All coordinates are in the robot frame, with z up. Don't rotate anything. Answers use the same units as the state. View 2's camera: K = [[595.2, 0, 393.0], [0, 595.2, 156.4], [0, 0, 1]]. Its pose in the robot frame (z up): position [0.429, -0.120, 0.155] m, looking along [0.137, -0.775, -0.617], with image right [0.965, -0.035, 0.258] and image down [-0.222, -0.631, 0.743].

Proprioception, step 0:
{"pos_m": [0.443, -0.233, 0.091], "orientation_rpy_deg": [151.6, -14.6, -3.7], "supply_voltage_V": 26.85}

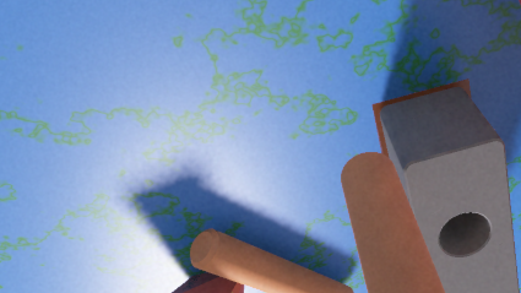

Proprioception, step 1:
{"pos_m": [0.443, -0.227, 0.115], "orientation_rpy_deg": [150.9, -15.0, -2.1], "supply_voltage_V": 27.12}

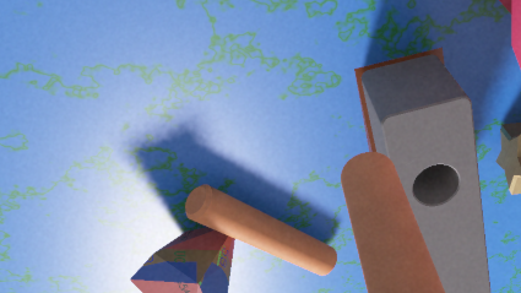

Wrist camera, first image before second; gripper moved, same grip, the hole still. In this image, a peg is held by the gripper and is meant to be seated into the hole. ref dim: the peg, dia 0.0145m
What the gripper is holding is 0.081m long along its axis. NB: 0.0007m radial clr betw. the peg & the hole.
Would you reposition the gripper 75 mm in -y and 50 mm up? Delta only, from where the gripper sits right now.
[0.000, -0.075, 0.050]
